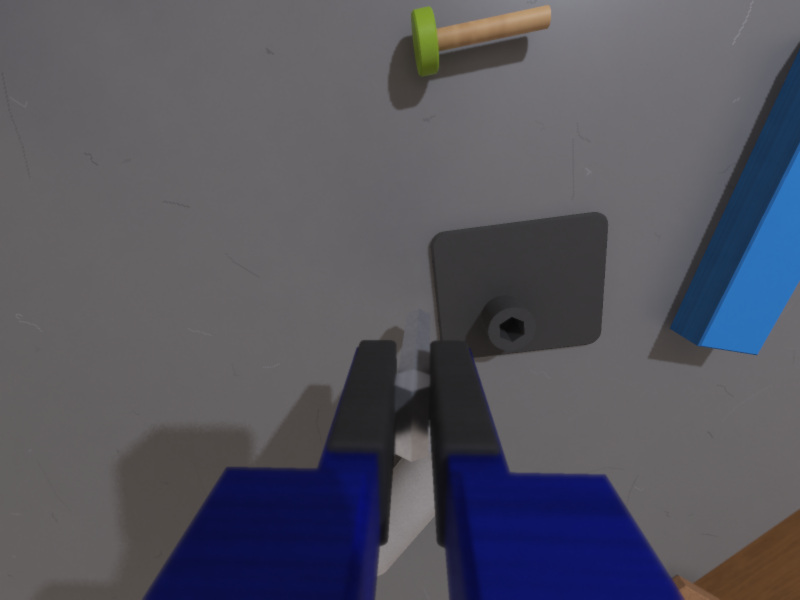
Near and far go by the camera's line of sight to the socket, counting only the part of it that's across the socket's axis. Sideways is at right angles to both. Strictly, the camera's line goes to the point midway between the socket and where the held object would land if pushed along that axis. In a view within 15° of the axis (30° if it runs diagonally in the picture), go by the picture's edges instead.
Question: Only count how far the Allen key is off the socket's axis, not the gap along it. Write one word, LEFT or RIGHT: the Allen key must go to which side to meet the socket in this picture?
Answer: RIGHT

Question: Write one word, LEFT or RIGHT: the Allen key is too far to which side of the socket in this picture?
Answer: LEFT

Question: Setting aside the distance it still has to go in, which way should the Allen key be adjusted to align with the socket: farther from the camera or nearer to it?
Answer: Farther

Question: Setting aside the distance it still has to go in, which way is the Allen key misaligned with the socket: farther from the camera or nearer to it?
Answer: Nearer

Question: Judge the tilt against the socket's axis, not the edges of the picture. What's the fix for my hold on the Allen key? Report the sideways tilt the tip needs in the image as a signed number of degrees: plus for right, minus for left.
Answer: -5°

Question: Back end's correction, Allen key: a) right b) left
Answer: a

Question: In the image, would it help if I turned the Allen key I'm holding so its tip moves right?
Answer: No

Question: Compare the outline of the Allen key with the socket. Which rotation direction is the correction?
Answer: Counterclockwise

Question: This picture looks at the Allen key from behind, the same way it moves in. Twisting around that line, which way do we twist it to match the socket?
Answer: Counterclockwise.

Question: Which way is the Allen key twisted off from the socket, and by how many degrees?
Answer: Clockwise, 7°
